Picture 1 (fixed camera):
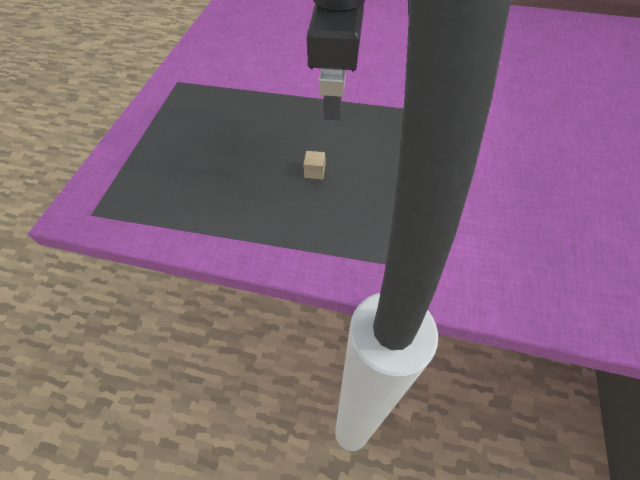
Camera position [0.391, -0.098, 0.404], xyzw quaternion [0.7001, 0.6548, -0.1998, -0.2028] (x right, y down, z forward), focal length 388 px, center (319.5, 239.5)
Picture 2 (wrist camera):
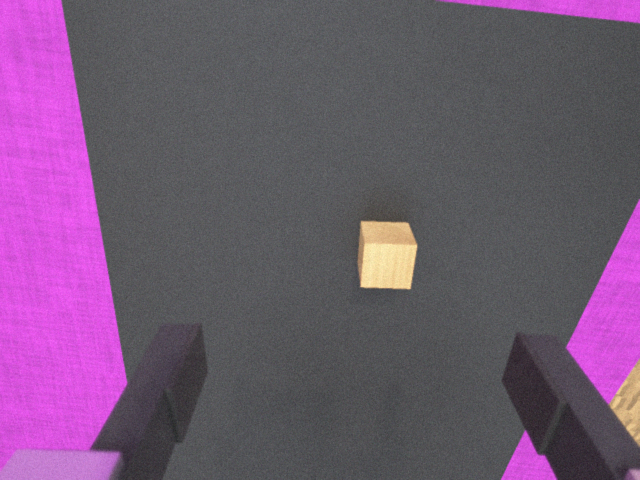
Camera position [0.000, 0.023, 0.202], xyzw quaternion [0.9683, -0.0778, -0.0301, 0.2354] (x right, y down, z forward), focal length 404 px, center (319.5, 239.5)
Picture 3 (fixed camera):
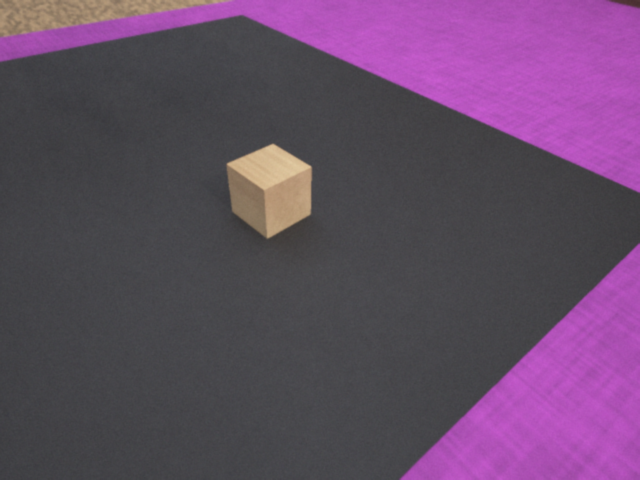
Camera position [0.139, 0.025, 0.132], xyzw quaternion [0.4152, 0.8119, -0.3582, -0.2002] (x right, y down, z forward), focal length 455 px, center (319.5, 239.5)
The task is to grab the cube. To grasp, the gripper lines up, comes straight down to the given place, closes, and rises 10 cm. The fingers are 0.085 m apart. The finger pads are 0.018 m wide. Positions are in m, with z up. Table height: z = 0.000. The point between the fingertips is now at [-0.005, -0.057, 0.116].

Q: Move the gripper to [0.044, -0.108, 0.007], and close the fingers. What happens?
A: A finger hits the cube on the way in.

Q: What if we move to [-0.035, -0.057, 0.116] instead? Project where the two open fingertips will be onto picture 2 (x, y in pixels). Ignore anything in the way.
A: [106, 358] and [400, 368]

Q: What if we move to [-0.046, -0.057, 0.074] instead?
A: [132, 283] and [354, 289]

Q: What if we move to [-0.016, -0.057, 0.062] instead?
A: [216, 256] and [427, 262]
